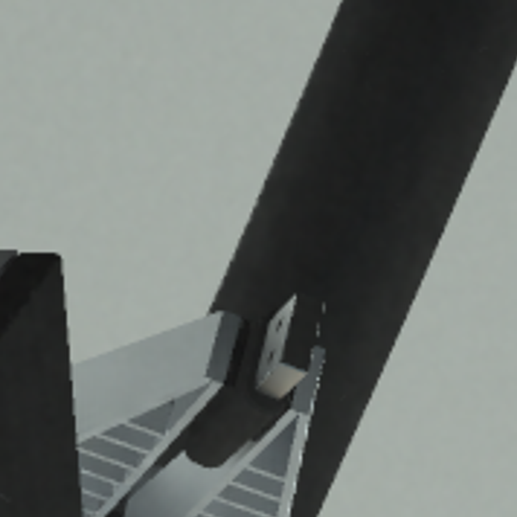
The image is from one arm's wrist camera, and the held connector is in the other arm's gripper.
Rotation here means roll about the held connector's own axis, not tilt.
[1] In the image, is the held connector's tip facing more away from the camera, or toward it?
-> toward
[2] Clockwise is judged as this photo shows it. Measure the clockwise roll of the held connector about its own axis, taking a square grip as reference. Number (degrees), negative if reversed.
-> 0
